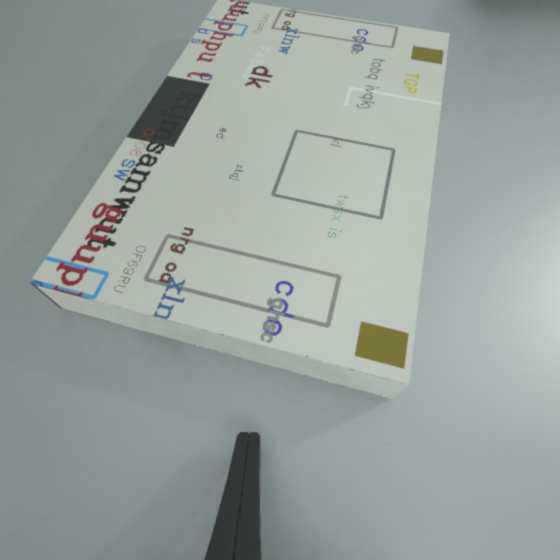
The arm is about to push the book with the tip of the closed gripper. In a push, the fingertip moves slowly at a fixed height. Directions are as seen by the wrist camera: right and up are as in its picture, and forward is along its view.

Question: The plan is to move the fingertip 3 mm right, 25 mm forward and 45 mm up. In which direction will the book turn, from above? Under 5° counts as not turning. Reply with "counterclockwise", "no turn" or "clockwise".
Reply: no turn

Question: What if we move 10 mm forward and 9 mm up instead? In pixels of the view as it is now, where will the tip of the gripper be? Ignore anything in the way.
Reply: [251, 400]
